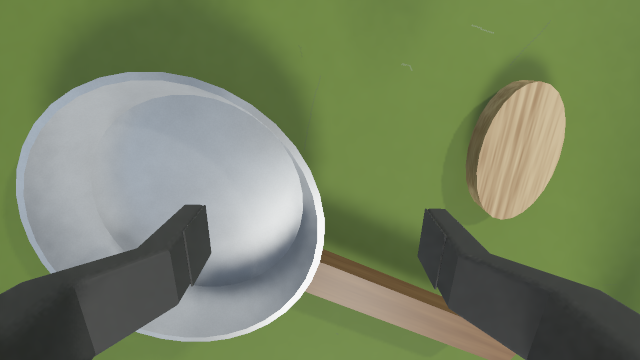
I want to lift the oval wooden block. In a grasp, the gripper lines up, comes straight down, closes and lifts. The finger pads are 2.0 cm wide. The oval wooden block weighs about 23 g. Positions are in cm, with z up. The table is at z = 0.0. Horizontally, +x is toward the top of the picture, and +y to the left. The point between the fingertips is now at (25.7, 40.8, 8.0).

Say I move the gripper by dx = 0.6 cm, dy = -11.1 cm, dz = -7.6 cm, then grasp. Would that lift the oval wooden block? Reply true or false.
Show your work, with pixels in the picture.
Open fingertips: (442, 154) and (571, 156)
Their height above the table: 0.4 cm
Way in: clear.
The fingers overlap it by 1.0 cm from their tips.
Width at the pads: 4.4 cm
Once gripped, the pads press on it head-on.
Weight: about 23 g
Center of mass: (512, 152), 0.2 cm horizontally from the middle of where it's gripped
The pads can hold that.
Answer: true

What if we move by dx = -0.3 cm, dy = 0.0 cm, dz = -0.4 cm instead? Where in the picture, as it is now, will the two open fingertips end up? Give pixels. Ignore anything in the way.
(212, 230) and (417, 234)
